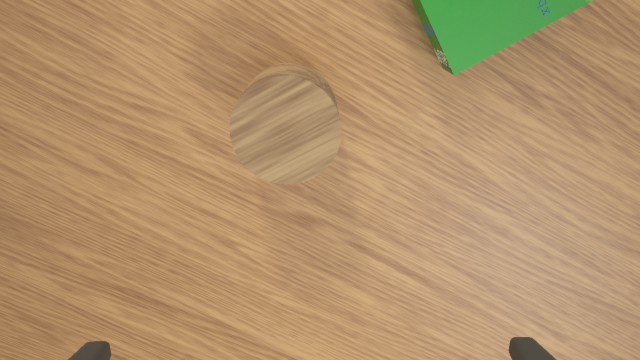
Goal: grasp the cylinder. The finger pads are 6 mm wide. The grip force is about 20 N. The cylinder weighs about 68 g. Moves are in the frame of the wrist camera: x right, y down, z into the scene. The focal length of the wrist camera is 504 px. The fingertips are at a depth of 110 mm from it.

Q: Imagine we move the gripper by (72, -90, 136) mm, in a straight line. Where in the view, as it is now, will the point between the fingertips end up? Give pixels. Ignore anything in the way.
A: (463, 70)

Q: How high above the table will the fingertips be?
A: 44 mm

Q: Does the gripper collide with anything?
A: No.
